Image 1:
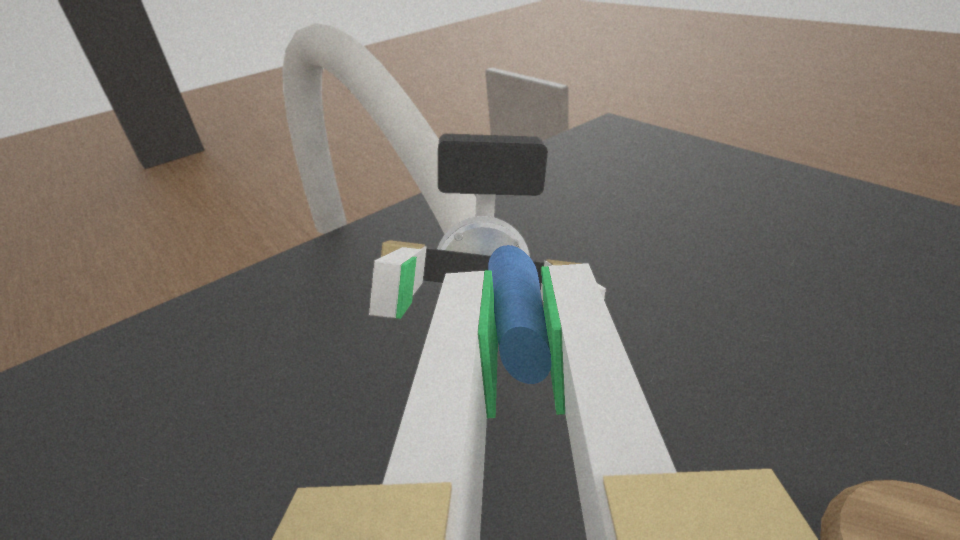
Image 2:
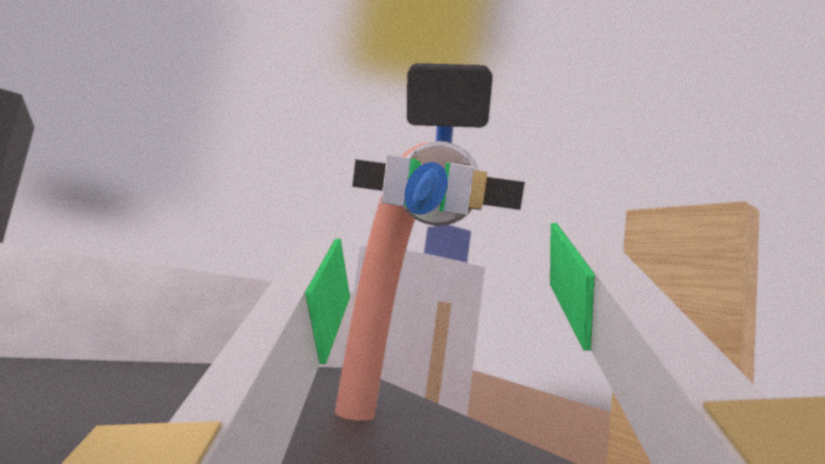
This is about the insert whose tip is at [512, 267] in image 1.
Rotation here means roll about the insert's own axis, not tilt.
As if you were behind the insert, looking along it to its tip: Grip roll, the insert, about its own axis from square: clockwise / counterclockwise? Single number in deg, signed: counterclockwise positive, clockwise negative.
19
